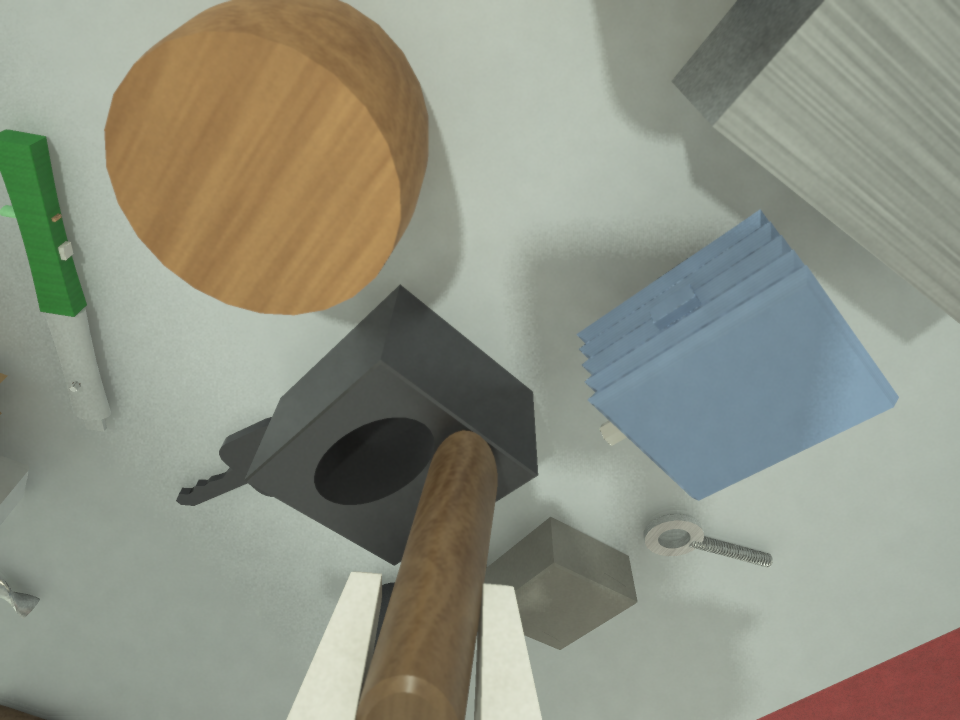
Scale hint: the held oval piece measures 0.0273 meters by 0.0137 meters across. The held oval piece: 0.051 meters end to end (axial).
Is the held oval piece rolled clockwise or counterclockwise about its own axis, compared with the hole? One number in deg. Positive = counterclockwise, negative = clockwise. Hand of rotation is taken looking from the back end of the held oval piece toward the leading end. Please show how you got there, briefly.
Across its leading end, its midline runs from (434, 478) to (490, 488)
Matched to the hole, that would run from (441, 465) to (482, 501)
So it's rolled about 39° counterclockwise
Answer: 39

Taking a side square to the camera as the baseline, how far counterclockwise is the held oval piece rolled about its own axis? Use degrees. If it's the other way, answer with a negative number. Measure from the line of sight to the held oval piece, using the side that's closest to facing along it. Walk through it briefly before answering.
Across its leading end, its midline runs from (434, 478) to (490, 488)
Square to the camera, that would run from (434, 477) to (490, 490)
So it's rolled about 4° counterclockwise
Answer: 4

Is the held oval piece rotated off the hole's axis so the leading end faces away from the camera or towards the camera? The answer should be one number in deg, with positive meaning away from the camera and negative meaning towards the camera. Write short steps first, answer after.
Leading end at (462, 483)
30 mm back along its center line: (434, 613)
If it were straight, that would be at (452, 631)
The difference has a component of 13.8 px towards the camera
At about 3.5 px/mm, that's 13.8 / 3.5 = 3.9 mm
Its back end leans asin(3.9 / 30) = 7° that way, so its leading end points away from the camera
Answer: 7

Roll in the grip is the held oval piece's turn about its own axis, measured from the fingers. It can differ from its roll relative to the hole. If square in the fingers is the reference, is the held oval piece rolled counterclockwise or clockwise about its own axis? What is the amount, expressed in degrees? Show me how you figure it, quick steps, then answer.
Across its leading end, its midline runs from (434, 478) to (490, 488)
Square in the fingers, that would run from (434, 478) to (490, 488)
So it's rolled about 0°
Answer: 0°

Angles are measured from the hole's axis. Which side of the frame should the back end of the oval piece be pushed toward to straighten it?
Right

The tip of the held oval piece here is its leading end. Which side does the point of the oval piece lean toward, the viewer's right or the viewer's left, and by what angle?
The viewer's right, 6°

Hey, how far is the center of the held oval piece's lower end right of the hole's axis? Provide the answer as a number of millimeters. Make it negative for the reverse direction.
18.0

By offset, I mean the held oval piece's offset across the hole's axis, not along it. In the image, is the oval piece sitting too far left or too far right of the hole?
Right

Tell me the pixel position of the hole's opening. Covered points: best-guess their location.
(372, 464)

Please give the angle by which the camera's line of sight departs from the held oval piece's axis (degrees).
41°

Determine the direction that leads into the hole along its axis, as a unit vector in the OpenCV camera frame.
[0.04, -0.60, 0.80]

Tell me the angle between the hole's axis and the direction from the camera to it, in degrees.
48°

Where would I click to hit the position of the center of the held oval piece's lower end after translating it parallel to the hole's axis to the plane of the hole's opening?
(462, 474)
